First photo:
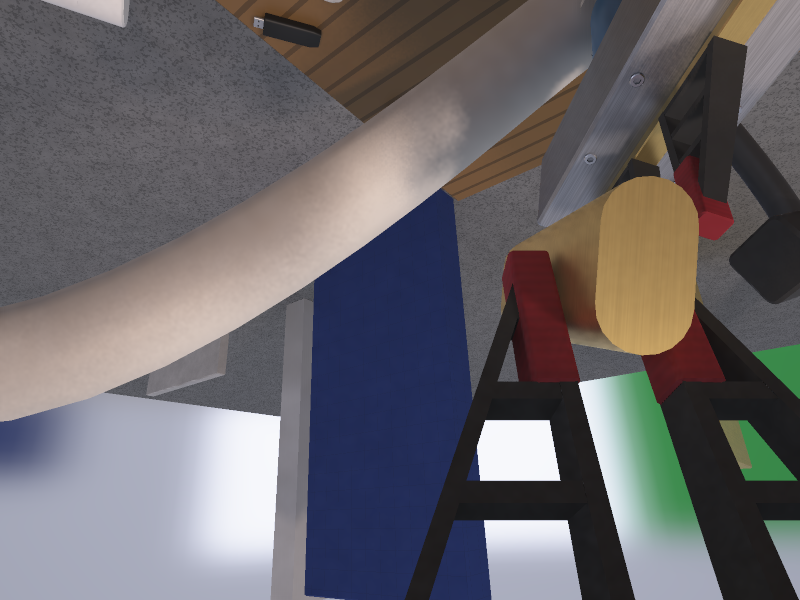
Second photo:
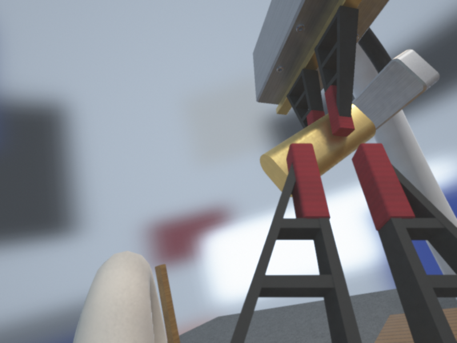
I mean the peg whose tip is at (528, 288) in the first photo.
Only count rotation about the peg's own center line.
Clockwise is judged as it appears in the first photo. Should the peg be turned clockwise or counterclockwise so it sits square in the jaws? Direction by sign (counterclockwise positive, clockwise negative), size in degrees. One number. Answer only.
+4
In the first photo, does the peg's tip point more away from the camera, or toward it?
Away
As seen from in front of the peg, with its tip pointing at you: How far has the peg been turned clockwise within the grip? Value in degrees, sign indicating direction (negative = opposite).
-4
